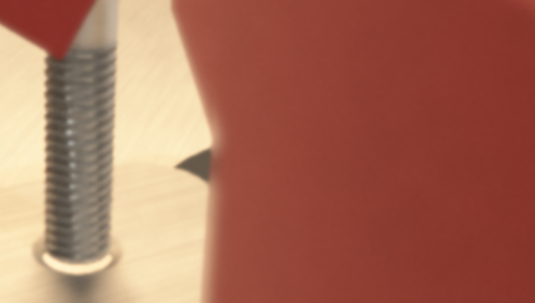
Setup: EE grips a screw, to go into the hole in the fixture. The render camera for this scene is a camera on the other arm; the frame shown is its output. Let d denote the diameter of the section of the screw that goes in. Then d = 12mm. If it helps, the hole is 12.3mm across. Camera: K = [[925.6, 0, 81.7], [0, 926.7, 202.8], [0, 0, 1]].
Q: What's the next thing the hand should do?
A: It's lined up and straight, so slide it straight in.
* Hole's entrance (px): [77, 249]
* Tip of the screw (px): [77, 249]
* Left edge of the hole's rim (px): [42, 249]
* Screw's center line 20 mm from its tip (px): [79, 144]
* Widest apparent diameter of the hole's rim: 69 px
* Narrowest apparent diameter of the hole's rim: 35 px
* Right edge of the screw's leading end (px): [110, 249]
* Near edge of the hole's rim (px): [77, 268]
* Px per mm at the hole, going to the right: 5.7
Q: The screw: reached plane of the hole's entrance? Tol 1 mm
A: Yes
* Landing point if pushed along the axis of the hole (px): [77, 250]
